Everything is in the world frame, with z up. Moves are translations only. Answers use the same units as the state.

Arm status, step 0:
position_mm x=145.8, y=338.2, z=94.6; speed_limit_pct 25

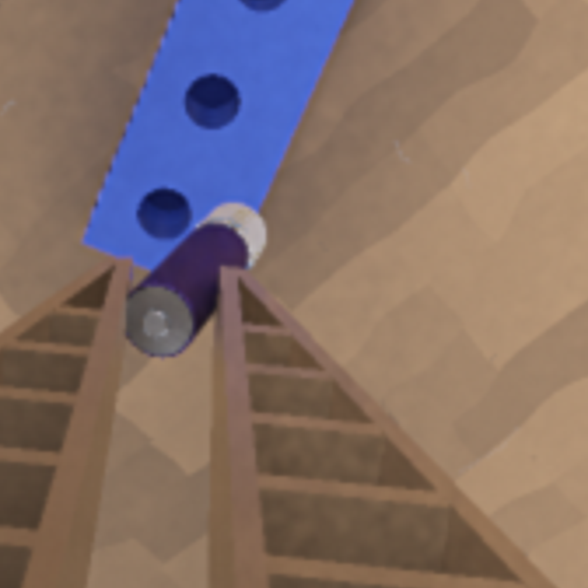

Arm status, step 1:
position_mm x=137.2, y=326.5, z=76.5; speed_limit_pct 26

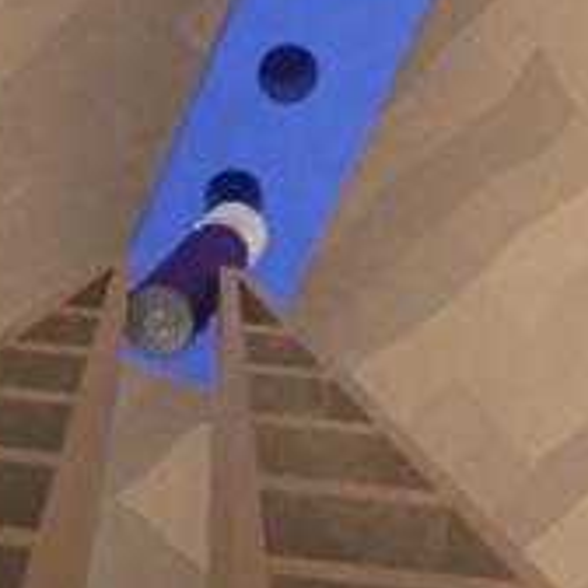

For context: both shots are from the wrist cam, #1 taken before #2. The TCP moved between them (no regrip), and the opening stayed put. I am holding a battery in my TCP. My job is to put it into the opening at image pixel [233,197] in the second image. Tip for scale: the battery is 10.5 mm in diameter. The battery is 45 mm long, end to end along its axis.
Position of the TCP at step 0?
x=145.8, y=338.2, z=94.6
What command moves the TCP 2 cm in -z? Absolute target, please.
x=137.2, y=326.5, z=56.5
